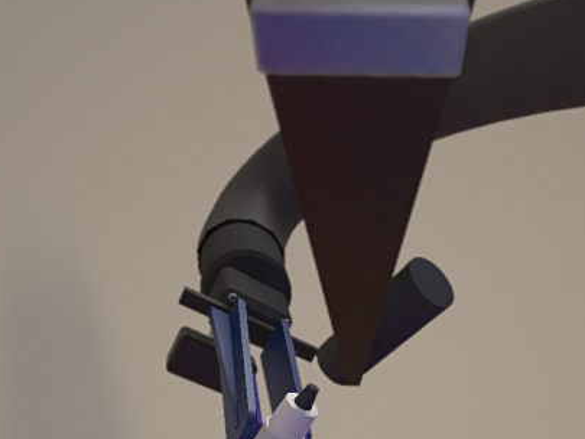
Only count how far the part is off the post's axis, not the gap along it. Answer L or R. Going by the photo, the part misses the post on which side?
R
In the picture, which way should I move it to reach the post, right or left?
left
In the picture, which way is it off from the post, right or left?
right
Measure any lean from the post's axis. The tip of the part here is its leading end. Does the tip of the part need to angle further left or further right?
Further right
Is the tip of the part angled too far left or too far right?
Too far left
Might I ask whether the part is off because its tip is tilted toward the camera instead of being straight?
No
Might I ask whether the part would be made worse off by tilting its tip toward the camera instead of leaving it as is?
No
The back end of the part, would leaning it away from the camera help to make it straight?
Yes
